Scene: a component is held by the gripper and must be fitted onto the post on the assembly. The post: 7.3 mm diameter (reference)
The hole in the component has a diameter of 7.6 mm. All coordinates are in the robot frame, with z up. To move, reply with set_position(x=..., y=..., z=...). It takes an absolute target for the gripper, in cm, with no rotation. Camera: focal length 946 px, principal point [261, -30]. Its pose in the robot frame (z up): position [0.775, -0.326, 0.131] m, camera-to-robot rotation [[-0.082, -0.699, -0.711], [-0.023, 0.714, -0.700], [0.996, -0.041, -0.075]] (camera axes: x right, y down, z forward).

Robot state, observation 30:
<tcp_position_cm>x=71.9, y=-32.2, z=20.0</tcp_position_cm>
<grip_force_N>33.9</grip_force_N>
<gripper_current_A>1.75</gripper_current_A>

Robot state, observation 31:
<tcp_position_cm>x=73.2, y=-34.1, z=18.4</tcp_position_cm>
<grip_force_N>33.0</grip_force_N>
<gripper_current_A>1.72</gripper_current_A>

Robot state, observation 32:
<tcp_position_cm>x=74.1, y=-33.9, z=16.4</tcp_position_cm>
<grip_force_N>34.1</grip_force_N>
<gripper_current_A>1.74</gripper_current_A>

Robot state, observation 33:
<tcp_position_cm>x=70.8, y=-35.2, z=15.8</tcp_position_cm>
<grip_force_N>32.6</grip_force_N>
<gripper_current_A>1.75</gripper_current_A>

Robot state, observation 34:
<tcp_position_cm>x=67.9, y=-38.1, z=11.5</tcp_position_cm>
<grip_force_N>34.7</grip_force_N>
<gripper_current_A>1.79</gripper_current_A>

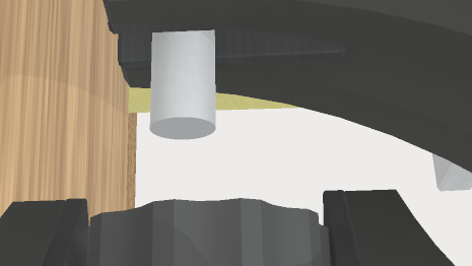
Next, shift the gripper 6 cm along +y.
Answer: set_position(x=67.9, y=-32.1, z=11.5)

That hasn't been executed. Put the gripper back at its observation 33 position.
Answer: set_position(x=70.8, y=-35.2, z=15.8)

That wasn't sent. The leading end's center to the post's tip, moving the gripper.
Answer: set_position(x=68.3, y=-39.1, z=11.3)

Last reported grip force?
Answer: 34.7 N
